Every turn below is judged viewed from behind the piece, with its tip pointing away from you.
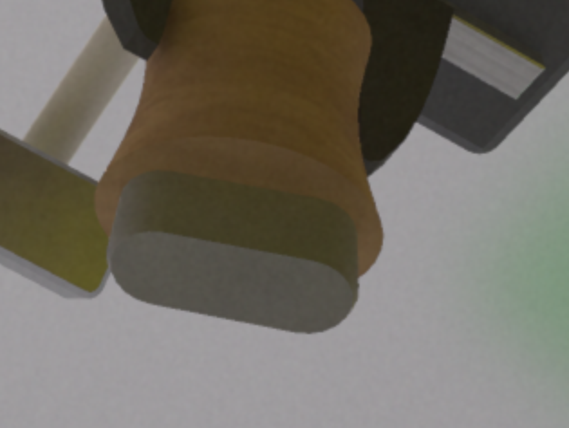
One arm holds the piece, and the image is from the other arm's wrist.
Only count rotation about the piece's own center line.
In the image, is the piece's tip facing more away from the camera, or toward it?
Toward

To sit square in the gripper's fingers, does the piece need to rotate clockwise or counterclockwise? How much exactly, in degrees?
Counterclockwise, 22 deg
